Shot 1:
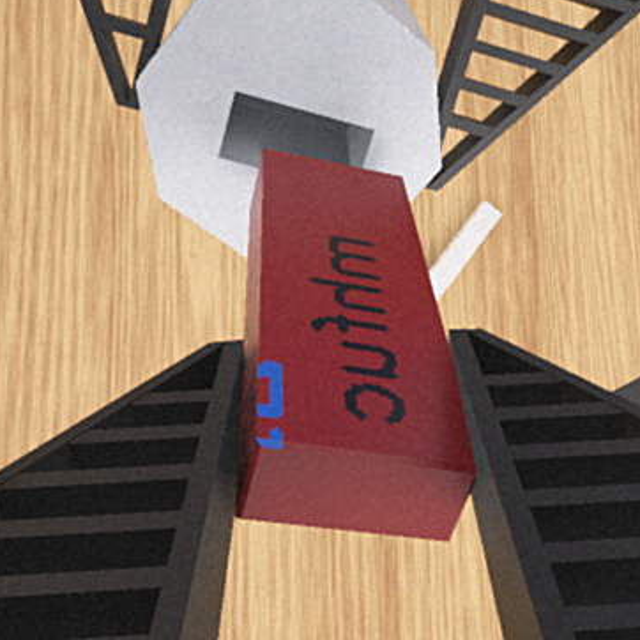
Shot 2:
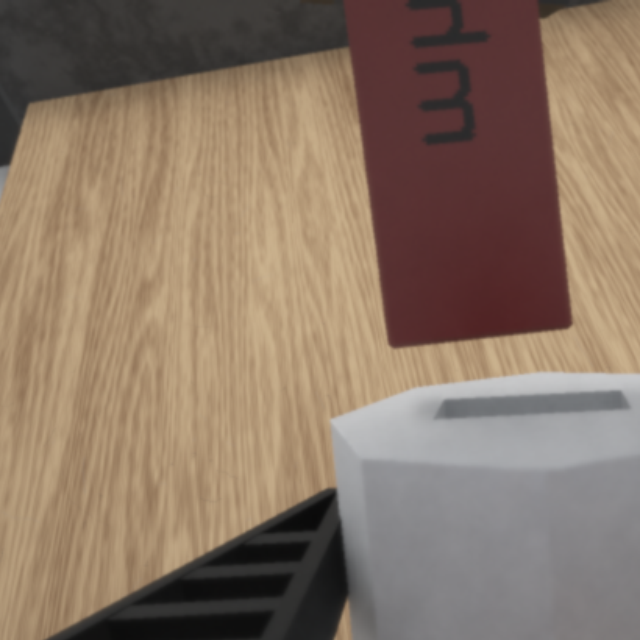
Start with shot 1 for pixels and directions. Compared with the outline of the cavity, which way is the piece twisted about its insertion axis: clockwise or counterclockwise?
It's twisted counterclockwise.
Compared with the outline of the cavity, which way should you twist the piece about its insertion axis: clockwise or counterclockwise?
Twist it clockwise.
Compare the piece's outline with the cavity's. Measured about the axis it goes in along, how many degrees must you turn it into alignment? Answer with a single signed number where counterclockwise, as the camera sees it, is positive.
-2.9 degrees
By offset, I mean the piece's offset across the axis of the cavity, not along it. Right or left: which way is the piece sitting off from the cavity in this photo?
right
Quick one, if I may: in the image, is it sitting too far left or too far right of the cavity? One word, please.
right
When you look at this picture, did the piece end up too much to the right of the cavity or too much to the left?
right
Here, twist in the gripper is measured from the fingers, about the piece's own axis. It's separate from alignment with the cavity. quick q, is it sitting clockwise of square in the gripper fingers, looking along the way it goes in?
yes
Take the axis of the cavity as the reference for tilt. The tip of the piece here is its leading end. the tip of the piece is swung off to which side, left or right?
left
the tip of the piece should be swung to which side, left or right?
right
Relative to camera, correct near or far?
Near
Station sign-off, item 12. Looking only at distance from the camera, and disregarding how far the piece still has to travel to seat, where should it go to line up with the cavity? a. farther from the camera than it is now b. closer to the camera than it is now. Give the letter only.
b
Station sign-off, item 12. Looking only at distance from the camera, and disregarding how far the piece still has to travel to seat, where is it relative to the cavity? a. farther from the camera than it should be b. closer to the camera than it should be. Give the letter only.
a
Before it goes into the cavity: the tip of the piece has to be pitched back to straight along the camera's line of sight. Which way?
Away from the lens
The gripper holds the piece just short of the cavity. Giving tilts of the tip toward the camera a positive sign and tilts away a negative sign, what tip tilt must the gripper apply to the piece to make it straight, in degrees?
-6.2°
